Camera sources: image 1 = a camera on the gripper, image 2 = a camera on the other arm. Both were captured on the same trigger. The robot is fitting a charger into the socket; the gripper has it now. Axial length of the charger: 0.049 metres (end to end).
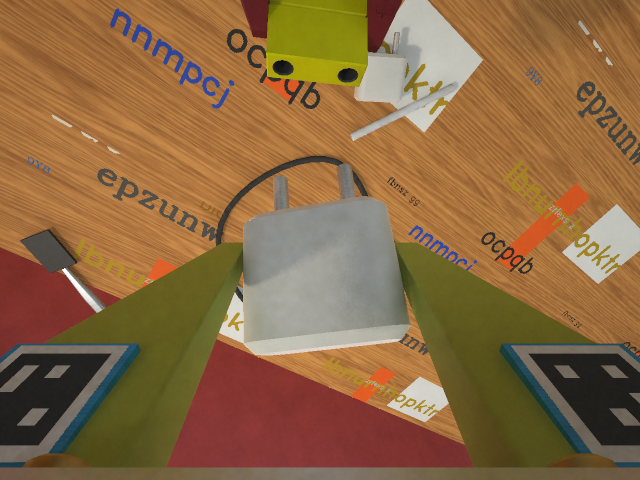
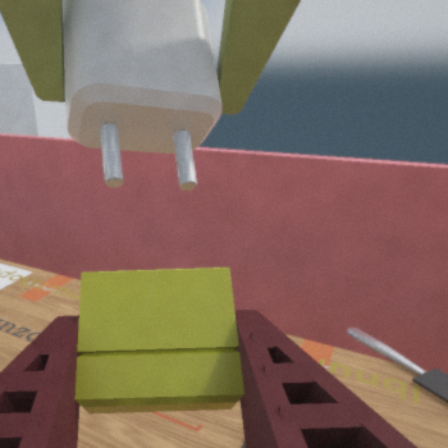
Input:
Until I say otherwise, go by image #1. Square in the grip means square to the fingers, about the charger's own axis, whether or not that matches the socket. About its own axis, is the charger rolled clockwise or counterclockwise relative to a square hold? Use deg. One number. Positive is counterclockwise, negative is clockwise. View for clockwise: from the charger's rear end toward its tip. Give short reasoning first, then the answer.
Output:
Across its tip, its midline runs from (273, 179) to (350, 165)
Square in the fingers, that would run from (272, 176) to (350, 169)
So it's rolled about 10° counterclockwise
Final answer: 10
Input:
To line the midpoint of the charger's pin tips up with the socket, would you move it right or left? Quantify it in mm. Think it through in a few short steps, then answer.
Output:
Tip at (311, 172), socket at (315, 72)
Gap along the axis ≈ 28.8 mm
Pushed straight in, it lands at (313, 85)
Its miss has a component of 2.1 px left
Scale that way ≈ 3.33 px/mm
Offset = 2.1 / 3.33 = 0.6 mm
Final answer: 0.6 mm right
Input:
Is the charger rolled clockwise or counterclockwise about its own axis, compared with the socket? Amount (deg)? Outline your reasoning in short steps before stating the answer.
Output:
Across its tip, its midline runs from (273, 179) to (350, 165)
Matched to the socket, that would run from (271, 173) to (350, 172)
So it's rolled about 17° counterclockwise
Final answer: 17 degrees counterclockwise
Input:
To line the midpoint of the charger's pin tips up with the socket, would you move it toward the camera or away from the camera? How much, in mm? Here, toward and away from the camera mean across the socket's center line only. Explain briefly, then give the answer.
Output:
Image #1: tip at (311, 172), socket at (315, 72)
Image #2: tip at (152, 185), socket at (155, 280)
Let g be the gap along the axis, d the offset away from image #1's camera, and s the offset to the right in image #1
s ≈ -0.6 mm
In image #1 it looks 26.0 mm out along the axis: 0.78 g + 0.63 d = 26.0
In image #2 it looks 22.9 mm out along the axis: 0.89 g - 0.46 d + 0.05 s = 22.9
Solving: g = 28.7 mm, d = 5.7 mm
Final answer: 5.7 mm toward
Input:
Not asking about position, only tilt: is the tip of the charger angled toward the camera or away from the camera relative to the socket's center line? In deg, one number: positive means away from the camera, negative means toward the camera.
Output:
12
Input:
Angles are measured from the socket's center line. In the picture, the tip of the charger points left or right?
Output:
left
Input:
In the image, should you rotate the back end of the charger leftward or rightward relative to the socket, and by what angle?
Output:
Leftward, 6°
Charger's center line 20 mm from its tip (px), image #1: (318, 235)
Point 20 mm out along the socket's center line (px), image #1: (314, 135)
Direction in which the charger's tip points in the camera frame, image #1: [-0.10, -0.92, 0.37]
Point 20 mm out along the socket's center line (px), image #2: (153, 199)
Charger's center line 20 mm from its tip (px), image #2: (143, 113)
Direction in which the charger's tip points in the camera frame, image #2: [0.11, 0.97, -0.20]
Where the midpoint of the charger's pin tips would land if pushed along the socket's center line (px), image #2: (156, 292)
